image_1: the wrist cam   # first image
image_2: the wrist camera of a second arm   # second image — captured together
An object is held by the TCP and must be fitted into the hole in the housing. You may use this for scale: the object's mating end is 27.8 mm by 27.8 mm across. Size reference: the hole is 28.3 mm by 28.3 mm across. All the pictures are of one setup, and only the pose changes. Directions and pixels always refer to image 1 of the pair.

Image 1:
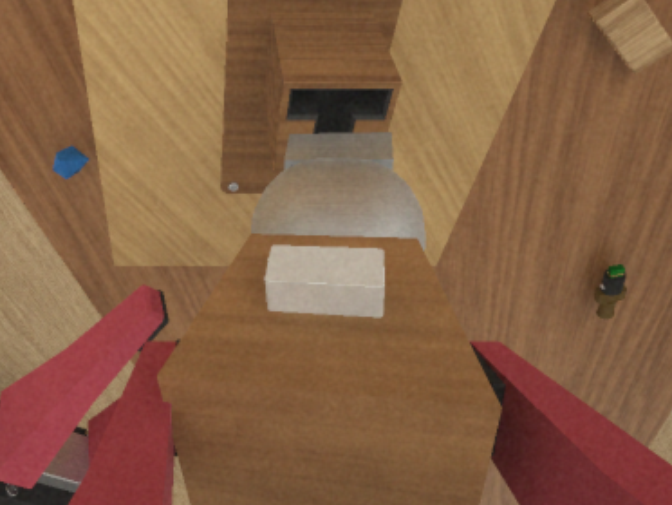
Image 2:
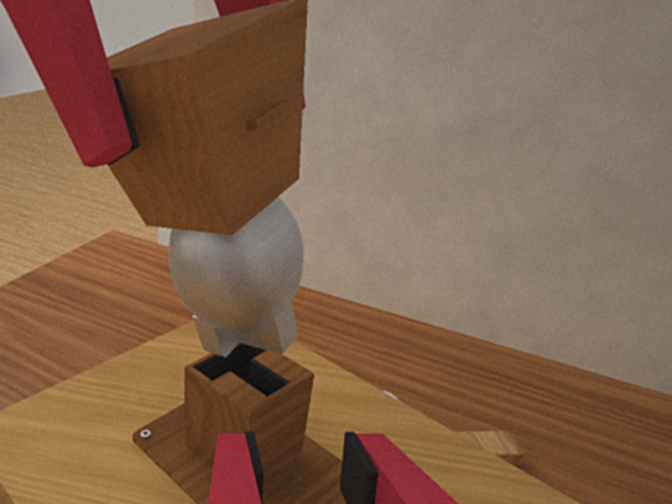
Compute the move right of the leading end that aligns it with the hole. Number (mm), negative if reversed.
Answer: 1
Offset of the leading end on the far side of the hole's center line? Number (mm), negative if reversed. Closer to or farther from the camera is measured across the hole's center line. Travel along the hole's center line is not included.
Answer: 3
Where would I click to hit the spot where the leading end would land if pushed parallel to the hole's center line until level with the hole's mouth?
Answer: (331, 137)
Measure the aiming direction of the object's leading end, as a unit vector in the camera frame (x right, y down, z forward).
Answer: [0.22, -0.57, 0.79]
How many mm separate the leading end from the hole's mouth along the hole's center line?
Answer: 16 mm

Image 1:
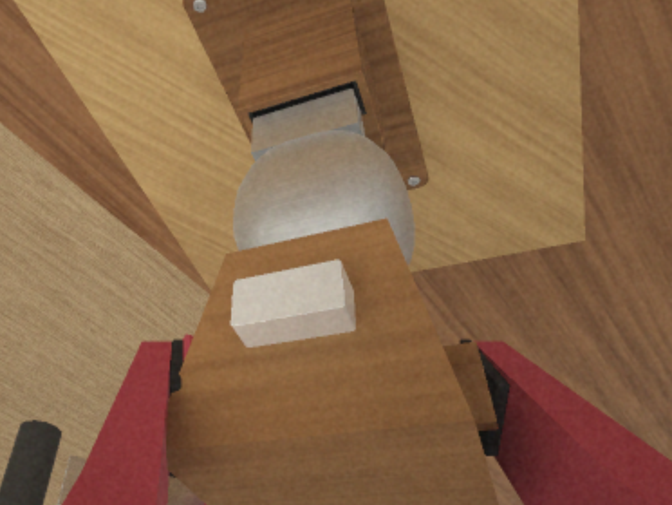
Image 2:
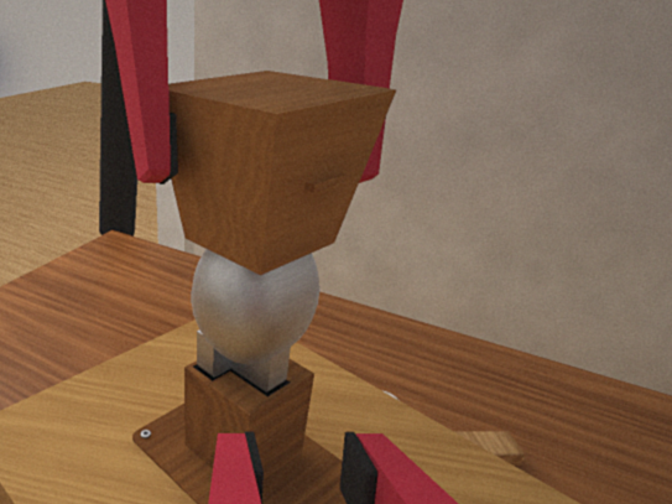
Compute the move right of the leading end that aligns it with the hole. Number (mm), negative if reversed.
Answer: 0
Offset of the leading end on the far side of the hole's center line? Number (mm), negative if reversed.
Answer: 0
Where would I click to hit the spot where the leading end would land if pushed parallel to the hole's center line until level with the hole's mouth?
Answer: (316, 139)
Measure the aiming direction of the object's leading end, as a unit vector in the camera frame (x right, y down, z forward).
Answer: [0.10, -0.70, 0.71]
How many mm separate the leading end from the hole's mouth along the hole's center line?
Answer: 0 mm
